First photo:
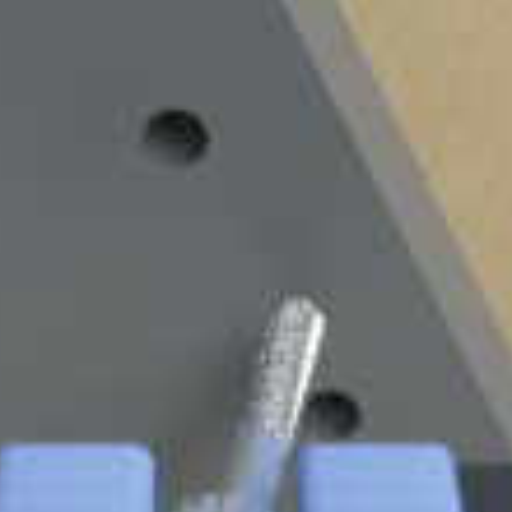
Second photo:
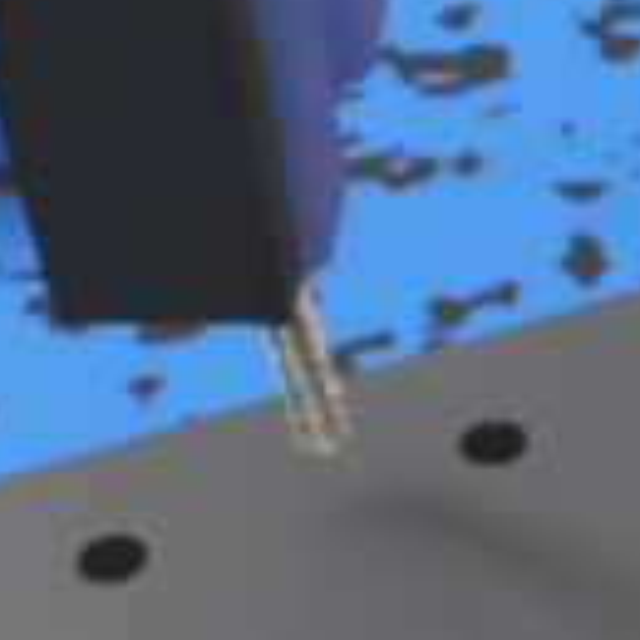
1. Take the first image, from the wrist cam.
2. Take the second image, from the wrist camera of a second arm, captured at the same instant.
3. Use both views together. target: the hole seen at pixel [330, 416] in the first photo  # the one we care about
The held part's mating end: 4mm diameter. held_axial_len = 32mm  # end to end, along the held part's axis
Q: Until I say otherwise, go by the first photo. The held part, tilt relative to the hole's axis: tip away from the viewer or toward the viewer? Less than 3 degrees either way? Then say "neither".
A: neither
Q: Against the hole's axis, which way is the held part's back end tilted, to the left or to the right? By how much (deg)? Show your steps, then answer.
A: Tip at [298, 320]
20 mm back along its center line: [254, 466]
If it were straight, that would be at [308, 472]
The difference has a component of 53.7 px to the left
At about 14.38 px/mm, that's 53.7 / 14.38 = 3.7 mm
Its back end leans asin(3.7 / 20) = 11° that way, so its tip points to the right
So: Left, 11 degrees
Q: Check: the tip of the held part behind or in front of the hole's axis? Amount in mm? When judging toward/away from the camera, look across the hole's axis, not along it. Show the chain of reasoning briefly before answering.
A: The first photo: tip at [298, 320], hole at [330, 416]
The second photo: tip at [324, 433], hole at [493, 443]
Let g be the gap along the axis, d the offset away from the first photo's camera, and s the offset to the right in the first photo
s ≈ -1.9 mm
In the first photo it looks -7.7 mm out along the axis: 0.57 g + 0.82 d + 0.01 s = -7.7
In the second photo it looks 2.2 mm out along the axis: 0.78 g - 0.08 d + 0.62 s = 2.2
Solving: g = 3.1 mm, d = -11.6 mm
So: In front, 11.6 mm
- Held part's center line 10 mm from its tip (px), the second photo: [293, 334]
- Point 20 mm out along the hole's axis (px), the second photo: [455, 202]
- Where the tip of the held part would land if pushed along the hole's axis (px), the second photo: [332, 469]
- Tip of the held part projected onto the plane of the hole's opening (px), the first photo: [297, 299]
